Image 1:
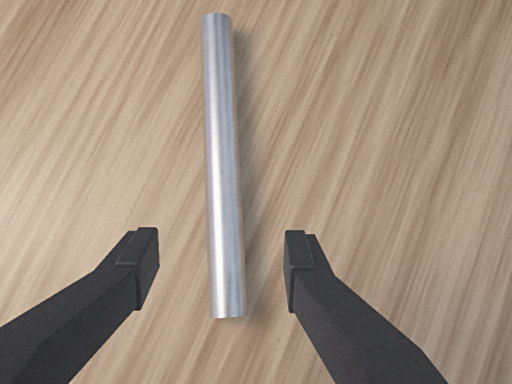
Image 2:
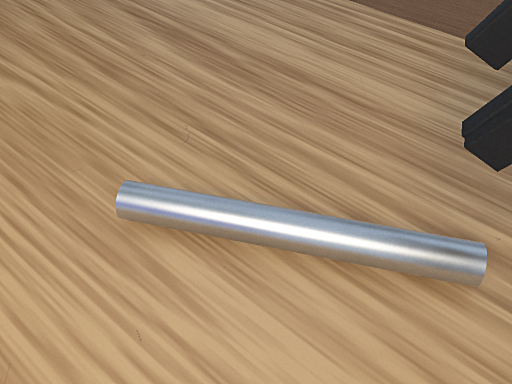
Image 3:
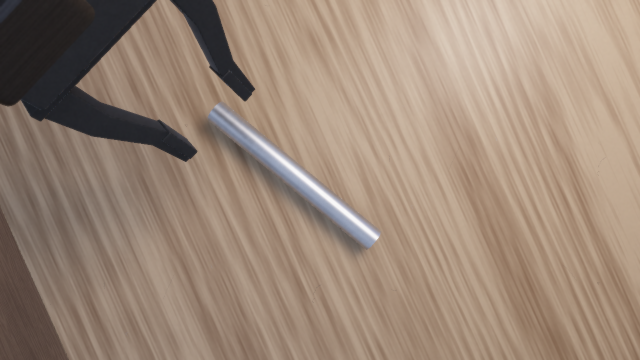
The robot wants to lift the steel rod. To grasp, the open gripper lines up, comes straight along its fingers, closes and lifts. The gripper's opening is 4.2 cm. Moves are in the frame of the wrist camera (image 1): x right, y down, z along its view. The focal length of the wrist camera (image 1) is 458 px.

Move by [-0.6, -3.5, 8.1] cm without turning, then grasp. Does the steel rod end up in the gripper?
No

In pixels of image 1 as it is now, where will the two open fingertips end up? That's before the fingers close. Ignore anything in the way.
[180, 160] and [262, 162]
